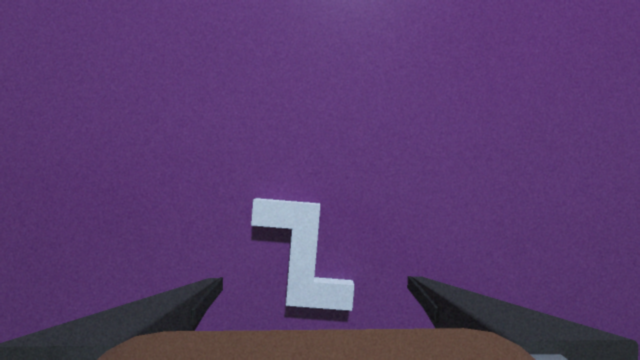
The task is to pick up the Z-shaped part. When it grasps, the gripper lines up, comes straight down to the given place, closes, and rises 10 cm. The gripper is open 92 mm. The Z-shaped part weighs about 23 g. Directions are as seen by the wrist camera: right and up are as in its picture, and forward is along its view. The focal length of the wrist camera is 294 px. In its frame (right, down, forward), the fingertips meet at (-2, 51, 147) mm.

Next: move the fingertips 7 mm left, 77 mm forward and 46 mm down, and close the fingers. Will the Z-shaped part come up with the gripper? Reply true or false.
false

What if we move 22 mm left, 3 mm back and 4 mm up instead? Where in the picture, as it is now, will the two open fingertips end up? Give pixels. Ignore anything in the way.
(175, 276) and (363, 275)

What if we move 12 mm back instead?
(215, 292) and (414, 290)
